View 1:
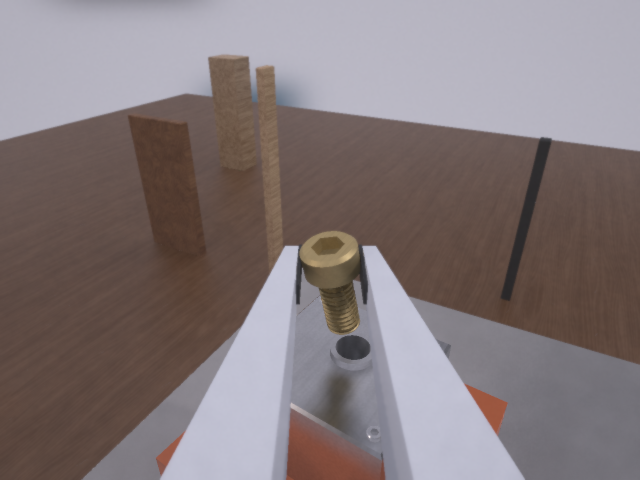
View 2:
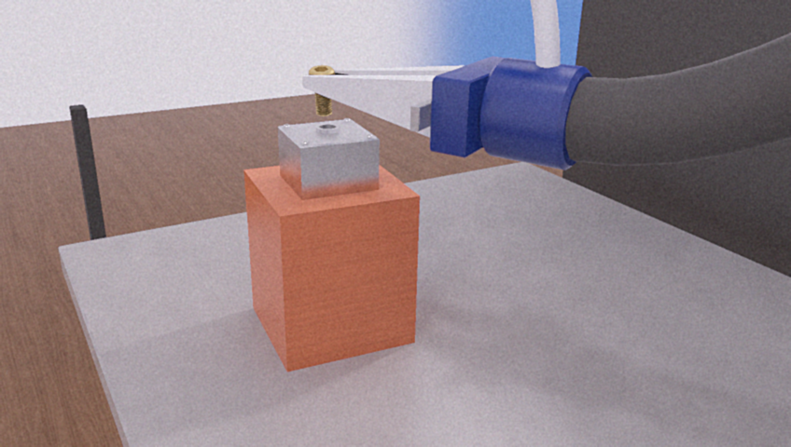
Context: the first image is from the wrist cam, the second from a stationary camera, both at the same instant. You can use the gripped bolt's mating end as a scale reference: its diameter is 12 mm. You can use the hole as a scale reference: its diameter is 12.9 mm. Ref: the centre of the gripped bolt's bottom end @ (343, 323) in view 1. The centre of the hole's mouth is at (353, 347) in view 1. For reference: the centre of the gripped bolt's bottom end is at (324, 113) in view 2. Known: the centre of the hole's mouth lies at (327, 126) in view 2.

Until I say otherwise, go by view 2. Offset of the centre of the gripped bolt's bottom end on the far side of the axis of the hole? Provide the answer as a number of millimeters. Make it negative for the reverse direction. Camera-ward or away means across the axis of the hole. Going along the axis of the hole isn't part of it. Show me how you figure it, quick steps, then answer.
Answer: View 2: tip at (324, 113), hole at (327, 126)
View 1: tip at (343, 323), hole at (353, 347)
Let g be the gap along the axis, d the offset away from view 2's camera, and s the offset to the right in view 2
s ≈ -2.3 mm
In view 2 it looks 9.9 mm out along the axis: 0.96 g + 0.27 d = 9.9
In view 1 it looks -3.7 mm across the axis (right is positive): 0.74 d + 0.68 s = -3.7
Solving: g = 11.1 mm, d = -2.9 mm
Answer: -2.9
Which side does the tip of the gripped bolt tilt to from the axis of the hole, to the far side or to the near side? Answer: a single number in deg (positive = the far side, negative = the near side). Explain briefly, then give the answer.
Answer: If it were straight, the gripped bolt would be seen about 75° from end-on
It's seen about 65° from end-on
Its top leans 75 - 65 = 10° to the near side, so its tip points to the far side
Answer: 10
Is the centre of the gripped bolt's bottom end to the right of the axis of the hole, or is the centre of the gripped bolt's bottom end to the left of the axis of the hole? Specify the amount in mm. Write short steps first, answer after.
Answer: Tip at (324, 113), hole at (327, 126)
Gap along the axis ≈ 11.1 mm
Pushed straight in, it lands at (324, 127)
Its miss has a component of 3.2 px left
Scale that way ≈ 1.36 px/mm
Offset = 3.2 / 1.36 = 2.4 mm
Answer: Left, 2.4 mm
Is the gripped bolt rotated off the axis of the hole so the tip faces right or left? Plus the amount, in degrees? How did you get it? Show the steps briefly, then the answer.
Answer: Tip at (324, 113)
30 mm back along its center line: (321, 74)
If it were straight, that would be at (323, 72)
The difference has a component of 1.9 px left
At about 1.41 px/mm, that's 1.9 / 1.41 = 1.3 mm
Its top leans asin(1.3 / 30) = 2° that way, so its tip points right
Answer: Right, 2 degrees
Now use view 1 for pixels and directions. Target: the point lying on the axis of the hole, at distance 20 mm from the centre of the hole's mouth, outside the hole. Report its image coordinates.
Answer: (355, 303)
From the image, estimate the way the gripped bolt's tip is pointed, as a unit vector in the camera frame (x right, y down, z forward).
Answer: [0.17, 0.82, 0.55]
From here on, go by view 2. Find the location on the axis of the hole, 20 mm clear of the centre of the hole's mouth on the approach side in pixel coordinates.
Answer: (327, 100)
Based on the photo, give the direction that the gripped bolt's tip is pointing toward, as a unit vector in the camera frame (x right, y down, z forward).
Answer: [0.01, 0.83, 0.56]
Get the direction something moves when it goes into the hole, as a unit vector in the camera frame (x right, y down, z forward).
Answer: [-0.02, 0.92, 0.39]
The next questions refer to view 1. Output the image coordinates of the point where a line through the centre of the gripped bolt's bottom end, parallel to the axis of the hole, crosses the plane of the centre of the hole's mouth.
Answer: (342, 346)
